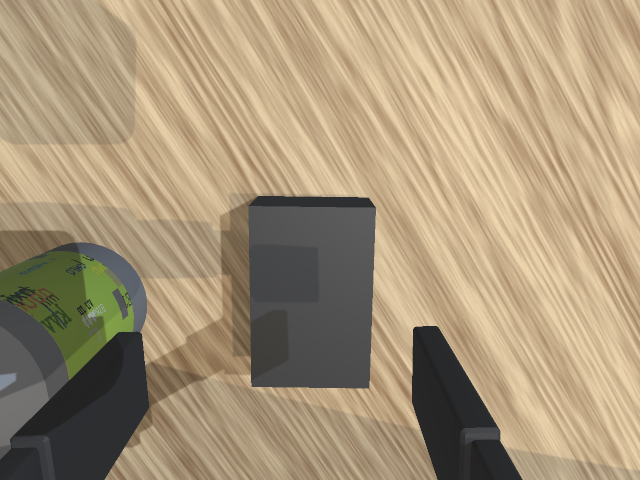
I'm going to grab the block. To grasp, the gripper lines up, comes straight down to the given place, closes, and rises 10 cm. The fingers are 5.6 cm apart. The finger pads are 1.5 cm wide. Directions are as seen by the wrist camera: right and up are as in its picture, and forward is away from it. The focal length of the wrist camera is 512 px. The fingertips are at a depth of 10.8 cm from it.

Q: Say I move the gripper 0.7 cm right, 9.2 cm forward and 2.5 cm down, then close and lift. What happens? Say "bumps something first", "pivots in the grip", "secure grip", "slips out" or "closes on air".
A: secure grip
